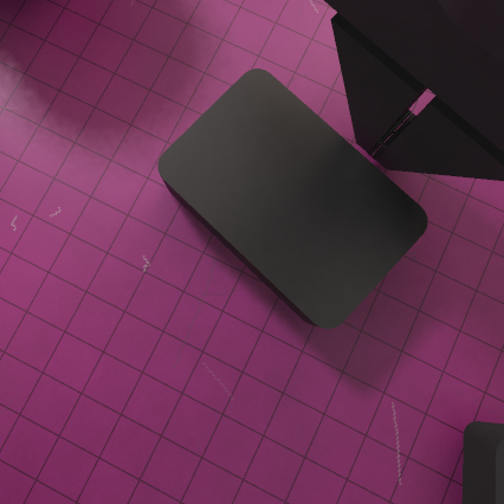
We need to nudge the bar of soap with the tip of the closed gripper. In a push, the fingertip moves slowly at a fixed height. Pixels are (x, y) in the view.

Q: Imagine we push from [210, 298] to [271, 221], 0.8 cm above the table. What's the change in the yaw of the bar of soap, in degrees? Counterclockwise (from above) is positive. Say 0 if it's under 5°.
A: 0
